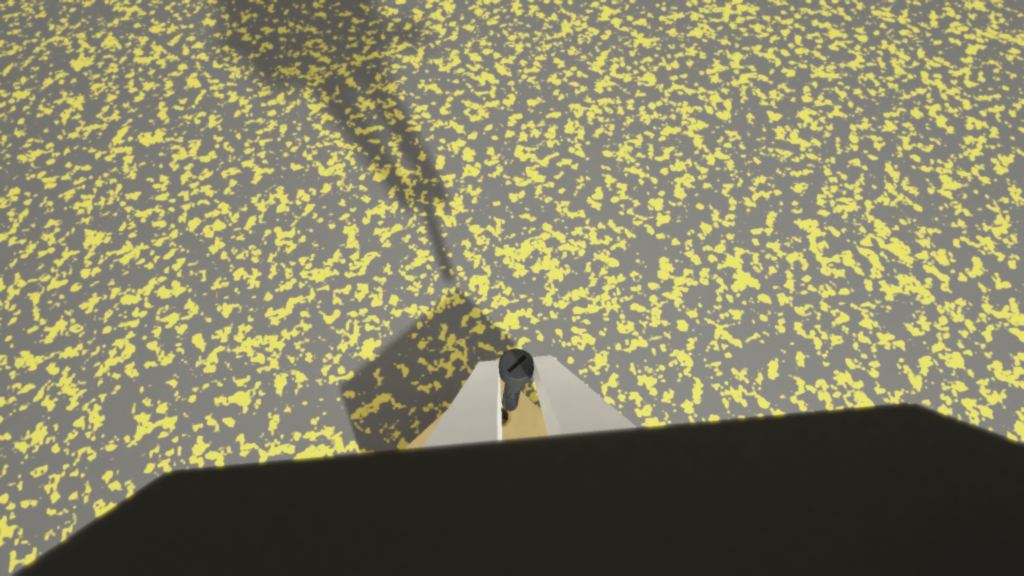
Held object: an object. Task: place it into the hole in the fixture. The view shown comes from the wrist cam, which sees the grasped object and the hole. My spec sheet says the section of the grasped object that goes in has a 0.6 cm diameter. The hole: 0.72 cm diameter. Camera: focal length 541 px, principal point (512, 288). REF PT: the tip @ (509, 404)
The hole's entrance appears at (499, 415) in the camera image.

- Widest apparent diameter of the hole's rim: 18 px
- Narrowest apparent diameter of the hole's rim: 18 px
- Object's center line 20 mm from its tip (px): (513, 382)
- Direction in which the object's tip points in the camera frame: [-0.07, 0.55, 0.83]
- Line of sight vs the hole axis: 14°

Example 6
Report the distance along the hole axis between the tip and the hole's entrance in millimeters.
Hard to tell when looking along the axis: roughly 2 to 25 mm. A side view would settle it.
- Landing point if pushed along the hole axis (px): (510, 415)
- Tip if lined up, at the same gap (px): (497, 404)

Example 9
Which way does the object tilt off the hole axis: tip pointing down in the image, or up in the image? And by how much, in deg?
6° down

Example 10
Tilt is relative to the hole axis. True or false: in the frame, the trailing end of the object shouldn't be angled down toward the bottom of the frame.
False

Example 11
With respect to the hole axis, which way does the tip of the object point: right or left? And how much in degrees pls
5° left

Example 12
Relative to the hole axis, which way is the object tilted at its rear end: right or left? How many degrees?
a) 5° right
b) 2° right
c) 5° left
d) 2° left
a
